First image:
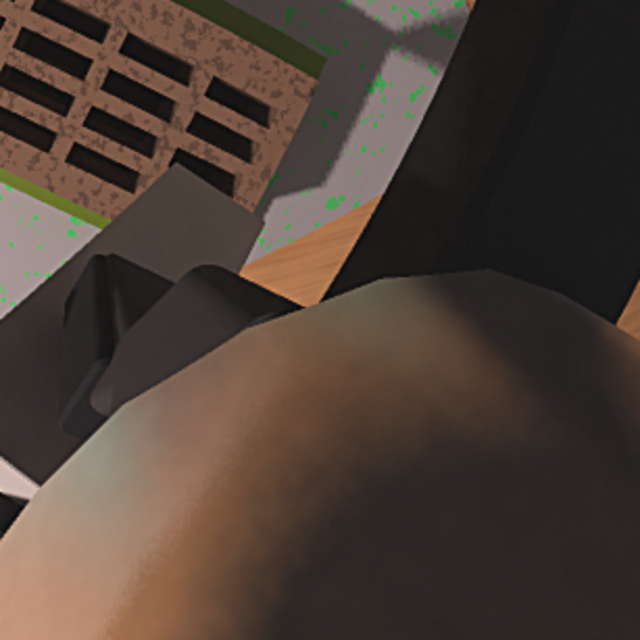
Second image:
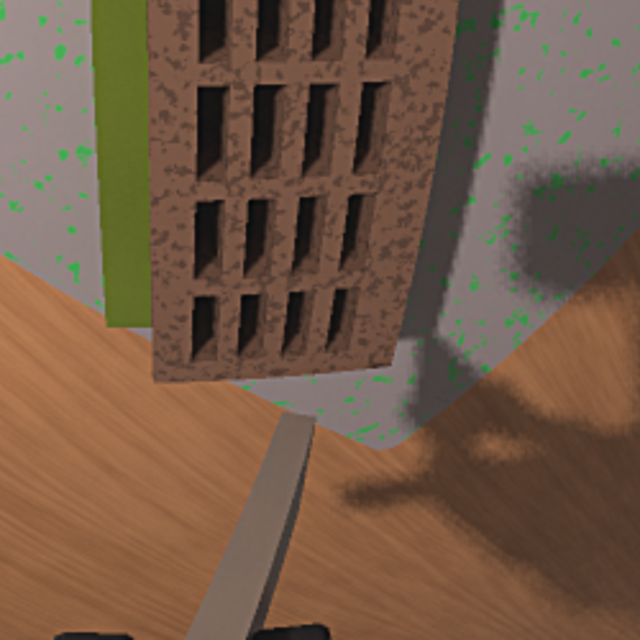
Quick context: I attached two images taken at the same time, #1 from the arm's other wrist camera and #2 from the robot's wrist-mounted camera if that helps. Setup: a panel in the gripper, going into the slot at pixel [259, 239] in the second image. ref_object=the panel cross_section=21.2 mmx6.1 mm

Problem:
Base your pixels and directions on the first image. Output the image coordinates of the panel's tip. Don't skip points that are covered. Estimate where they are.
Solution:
(213, 203)
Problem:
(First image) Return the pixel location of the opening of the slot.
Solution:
(122, 132)
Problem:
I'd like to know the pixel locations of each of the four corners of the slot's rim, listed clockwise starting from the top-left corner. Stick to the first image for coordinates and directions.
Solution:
(91, 104), (162, 139), (152, 159), (81, 125)
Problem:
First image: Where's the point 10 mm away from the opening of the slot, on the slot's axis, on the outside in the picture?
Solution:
(124, 138)
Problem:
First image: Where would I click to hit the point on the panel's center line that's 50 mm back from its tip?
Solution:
(99, 347)
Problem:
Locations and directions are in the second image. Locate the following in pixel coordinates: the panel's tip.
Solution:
(291, 463)
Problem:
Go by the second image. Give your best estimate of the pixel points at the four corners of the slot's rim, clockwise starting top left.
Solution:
(247, 199), (277, 197), (270, 277), (242, 278)
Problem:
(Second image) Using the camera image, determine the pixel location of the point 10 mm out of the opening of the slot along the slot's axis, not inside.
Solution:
(266, 267)
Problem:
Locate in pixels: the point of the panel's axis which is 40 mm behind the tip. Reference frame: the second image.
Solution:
(241, 603)
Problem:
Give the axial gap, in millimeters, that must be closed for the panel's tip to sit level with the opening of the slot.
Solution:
48 mm
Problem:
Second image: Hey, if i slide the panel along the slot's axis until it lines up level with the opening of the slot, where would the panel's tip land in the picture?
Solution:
(256, 297)
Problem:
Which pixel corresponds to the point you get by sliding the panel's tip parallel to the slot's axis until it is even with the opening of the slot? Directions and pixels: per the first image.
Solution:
(176, 157)
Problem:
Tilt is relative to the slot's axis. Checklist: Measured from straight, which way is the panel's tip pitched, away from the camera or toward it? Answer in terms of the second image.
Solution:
The tip is pitched 26° away from the camera.
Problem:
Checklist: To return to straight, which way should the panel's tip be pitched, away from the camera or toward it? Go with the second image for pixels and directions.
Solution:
The tip should be pitched 26° toward the camera.
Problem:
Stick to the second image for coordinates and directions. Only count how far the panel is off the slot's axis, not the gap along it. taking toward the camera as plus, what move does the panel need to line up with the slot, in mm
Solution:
+16 mm
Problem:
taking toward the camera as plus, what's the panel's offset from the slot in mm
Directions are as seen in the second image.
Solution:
-16 mm
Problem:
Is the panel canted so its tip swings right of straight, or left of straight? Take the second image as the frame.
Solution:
Right
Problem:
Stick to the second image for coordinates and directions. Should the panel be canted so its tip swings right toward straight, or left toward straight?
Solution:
Left
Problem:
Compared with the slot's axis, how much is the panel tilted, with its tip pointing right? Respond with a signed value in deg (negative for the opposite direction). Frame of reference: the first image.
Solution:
28
